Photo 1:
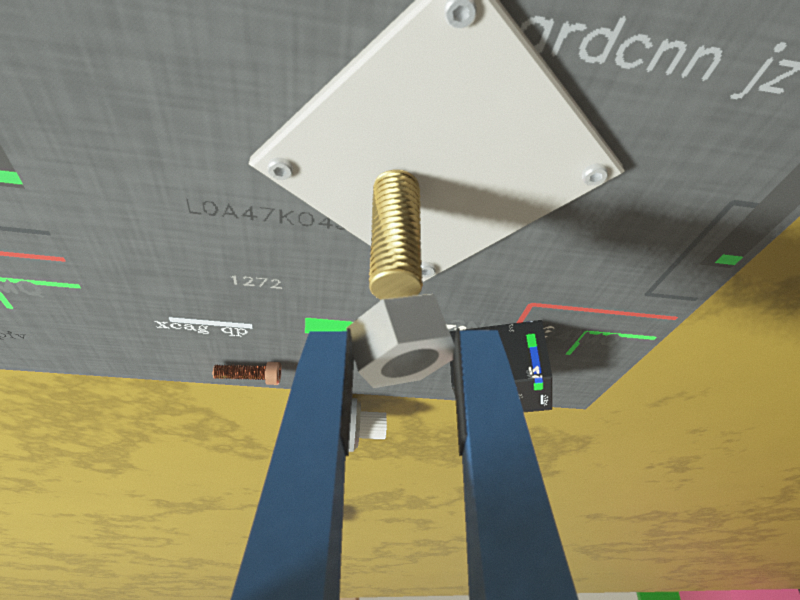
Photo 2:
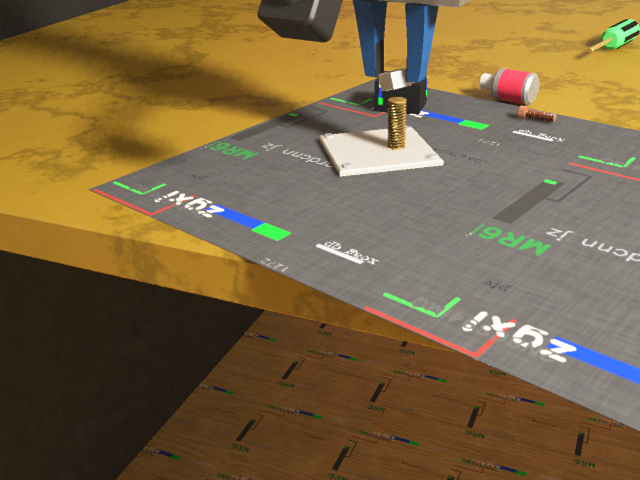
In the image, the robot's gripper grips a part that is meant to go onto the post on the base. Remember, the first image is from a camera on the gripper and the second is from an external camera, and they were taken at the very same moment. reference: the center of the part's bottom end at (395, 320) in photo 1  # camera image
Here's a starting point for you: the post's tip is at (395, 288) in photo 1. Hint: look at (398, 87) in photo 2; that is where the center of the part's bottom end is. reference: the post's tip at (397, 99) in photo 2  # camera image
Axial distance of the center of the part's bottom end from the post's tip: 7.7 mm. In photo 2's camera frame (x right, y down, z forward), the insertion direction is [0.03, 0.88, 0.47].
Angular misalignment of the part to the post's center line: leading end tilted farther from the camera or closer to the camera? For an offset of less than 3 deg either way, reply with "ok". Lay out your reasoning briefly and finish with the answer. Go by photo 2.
If it were straight, the part would be seen about 73° from end-on
It's seen about 85° from end-on
Its back end leans 85 - 73 = 12° farther from the camera, so its leading end points closer to the camera
So: Closer
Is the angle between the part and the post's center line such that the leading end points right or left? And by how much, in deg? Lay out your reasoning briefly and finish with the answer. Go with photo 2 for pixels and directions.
Leading end at (398, 87)
10 mm back along its center line: (394, 71)
If it were straight, that would be at (398, 71)
The difference has a component of 3.6 px left
At about 1.61 px/mm, that's 3.6 / 1.61 = 2.2 mm
Its back end leans asin(2.2 / 10) = 13° that way, so its leading end points right
So: Right, 13 deg
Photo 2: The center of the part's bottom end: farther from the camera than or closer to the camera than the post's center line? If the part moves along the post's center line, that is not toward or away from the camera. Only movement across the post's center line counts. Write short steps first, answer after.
Photo 2: leading end at (398, 87), post at (397, 99)
Photo 1: leading end at (395, 320), post at (395, 288)
Let g be the gap along the axis, d the offset away from photo 2's camera, and s the offset to the right in photo 2
s ≈ 0.5 mm
In photo 2 it looks 7.7 mm out along the axis: 0.95 g + 0.3 d = 7.7
In photo 1 it looks 0.0 mm across the axis (right is positive): 0.45 d - 0.89 s = 0.0
Solving: g = 7.8 mm, d = 1.0 mm
So: Farther
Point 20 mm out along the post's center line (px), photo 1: (395, 370)
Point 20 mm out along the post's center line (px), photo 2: (397, 68)
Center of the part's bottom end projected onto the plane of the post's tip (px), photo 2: (397, 99)
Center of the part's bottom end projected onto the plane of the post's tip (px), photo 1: (395, 291)
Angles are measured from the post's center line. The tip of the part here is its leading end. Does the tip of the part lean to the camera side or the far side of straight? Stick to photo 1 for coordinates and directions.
It leans to the camera side, by 5°.
